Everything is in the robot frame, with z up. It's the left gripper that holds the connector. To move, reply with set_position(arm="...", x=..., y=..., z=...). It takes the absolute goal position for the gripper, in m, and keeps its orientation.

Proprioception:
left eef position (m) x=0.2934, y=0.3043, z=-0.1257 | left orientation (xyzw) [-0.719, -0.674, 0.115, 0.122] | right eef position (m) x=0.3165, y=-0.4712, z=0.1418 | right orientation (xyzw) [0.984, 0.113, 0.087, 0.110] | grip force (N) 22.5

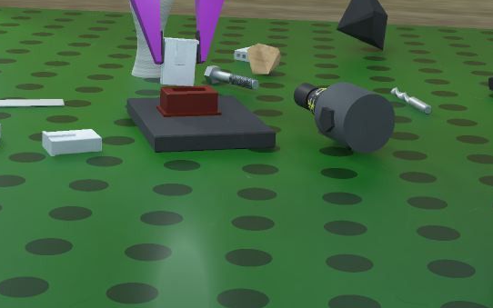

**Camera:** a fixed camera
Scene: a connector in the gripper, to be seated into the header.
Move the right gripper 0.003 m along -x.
set_position(arm="right", x=0.3135, y=-0.4712, z=0.1418)
